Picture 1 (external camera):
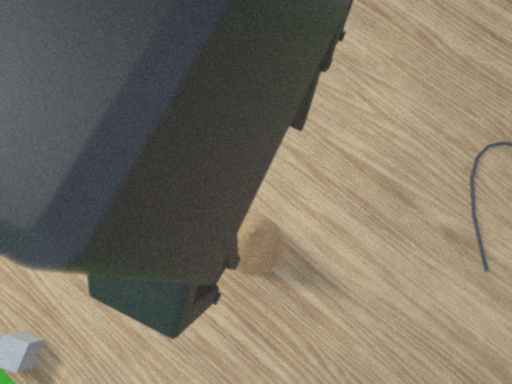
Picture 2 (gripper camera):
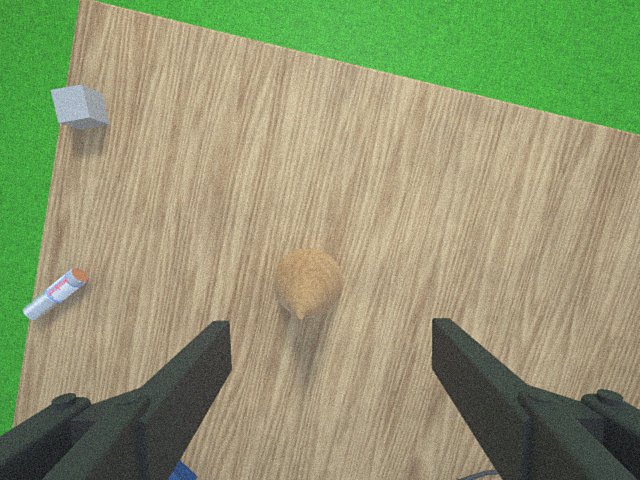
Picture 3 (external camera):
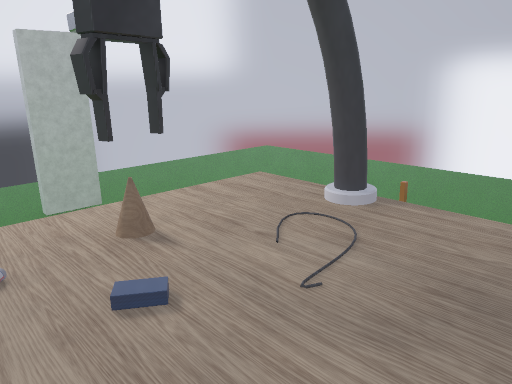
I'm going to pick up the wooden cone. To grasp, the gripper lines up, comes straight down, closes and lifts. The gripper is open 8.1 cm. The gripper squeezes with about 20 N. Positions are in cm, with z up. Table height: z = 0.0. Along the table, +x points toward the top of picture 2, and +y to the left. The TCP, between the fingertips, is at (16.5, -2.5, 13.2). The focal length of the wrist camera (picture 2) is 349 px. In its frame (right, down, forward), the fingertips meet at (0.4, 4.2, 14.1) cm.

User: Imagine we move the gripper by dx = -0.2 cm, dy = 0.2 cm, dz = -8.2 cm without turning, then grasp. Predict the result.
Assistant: It's held firmly, and lifts cleanly.
